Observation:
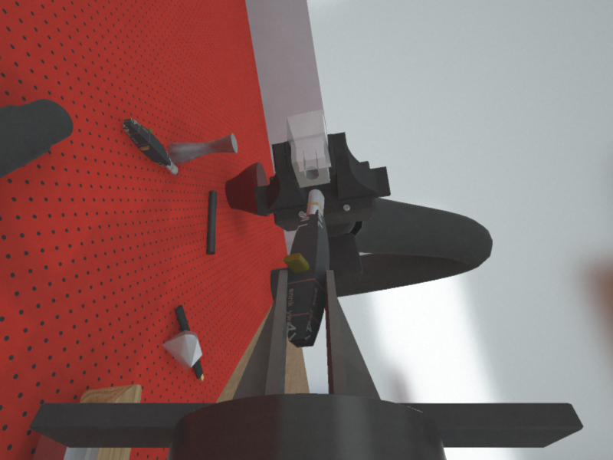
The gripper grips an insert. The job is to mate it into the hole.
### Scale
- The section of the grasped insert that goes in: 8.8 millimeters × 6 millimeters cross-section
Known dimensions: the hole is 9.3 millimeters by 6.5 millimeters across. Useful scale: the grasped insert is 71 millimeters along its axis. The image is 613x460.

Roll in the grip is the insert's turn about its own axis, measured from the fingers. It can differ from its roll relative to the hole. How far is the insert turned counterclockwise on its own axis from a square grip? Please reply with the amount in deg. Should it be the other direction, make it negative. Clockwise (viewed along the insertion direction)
26
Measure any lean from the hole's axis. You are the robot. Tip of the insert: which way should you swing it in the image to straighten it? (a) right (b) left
b
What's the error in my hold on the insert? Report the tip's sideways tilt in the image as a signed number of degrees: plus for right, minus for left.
8°
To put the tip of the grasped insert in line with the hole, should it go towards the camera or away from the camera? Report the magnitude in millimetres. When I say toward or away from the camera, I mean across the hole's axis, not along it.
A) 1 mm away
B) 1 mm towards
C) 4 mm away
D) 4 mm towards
D
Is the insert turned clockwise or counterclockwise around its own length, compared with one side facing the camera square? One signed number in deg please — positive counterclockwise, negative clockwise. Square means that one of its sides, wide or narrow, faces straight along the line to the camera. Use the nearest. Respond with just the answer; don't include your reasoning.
29
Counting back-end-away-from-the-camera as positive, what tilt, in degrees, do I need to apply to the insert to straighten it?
9 degrees
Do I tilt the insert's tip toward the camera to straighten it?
Yes.
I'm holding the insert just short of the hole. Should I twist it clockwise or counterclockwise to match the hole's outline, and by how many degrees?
Clockwise, 15 degrees.
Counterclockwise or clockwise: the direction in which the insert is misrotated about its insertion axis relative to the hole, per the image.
counterclockwise
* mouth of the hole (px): (311, 173)
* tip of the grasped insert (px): (316, 195)
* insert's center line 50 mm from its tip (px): (306, 288)
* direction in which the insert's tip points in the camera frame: [0.09, -0.76, 0.65]
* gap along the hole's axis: 11 mm
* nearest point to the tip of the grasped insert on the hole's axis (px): (312, 190)
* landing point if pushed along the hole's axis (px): (315, 178)
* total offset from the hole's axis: 5 mm
